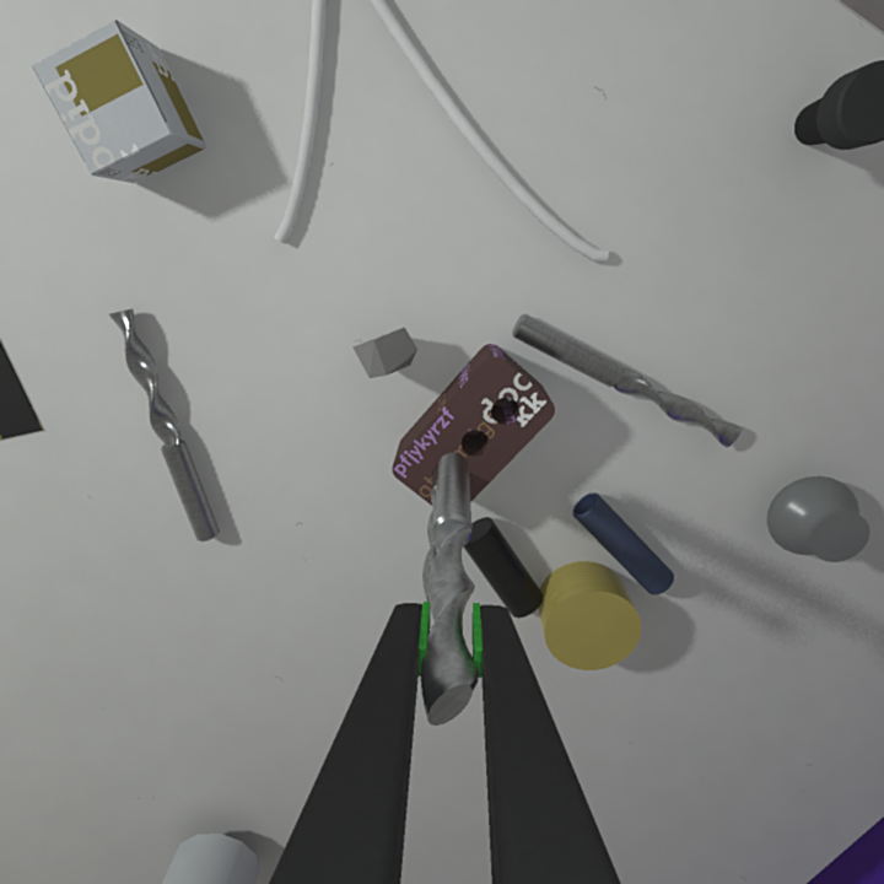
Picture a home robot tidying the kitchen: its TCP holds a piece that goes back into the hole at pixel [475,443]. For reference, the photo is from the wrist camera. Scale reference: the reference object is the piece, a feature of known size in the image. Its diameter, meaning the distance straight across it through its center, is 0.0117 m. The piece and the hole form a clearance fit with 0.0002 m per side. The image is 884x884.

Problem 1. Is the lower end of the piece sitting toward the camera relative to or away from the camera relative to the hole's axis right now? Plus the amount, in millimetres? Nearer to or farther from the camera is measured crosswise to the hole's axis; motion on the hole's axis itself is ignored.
2.0 mm toward

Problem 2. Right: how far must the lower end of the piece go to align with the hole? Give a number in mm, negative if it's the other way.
+9.1

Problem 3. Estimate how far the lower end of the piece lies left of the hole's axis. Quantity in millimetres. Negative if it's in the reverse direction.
+9.1
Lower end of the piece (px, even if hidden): [453, 465]
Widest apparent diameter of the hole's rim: 28 px
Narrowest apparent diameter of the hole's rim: 26 px
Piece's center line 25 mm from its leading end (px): [452, 493]
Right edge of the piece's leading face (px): [465, 465]
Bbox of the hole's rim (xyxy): [461, 430, 489, 456]
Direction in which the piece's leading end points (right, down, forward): [0.03, -0.33, 0.94]
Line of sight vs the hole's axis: 20°
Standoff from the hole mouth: 30.1 mm
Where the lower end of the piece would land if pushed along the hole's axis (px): [453, 439]
